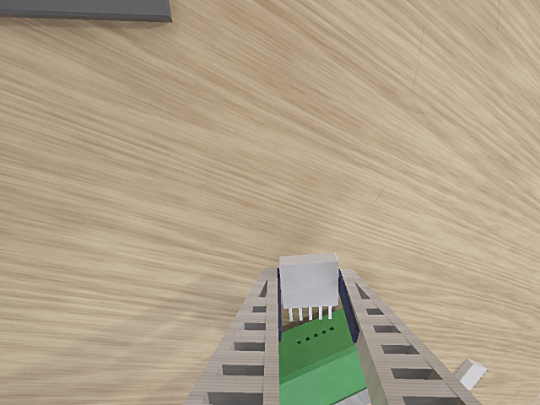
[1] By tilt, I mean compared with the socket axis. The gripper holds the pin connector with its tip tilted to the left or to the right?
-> The tip is tilted to the left.

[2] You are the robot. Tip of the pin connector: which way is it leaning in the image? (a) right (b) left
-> b

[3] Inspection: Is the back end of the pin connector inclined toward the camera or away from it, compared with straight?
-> The back end is inclined 3° toward the camera.

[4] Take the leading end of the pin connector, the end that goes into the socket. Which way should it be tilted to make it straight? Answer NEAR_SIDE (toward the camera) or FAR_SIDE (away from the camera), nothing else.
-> NEAR_SIDE

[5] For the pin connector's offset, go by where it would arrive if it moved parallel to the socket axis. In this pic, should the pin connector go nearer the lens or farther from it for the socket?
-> Farther

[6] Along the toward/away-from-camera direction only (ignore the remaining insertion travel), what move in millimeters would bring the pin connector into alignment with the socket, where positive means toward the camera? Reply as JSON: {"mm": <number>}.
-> {"mm": -2}

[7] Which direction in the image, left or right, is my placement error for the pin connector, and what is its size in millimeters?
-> Left, 1 mm

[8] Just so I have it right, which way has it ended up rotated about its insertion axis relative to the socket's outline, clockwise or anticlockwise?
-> Clockwise

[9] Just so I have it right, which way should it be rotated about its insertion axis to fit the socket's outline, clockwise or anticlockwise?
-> Anticlockwise
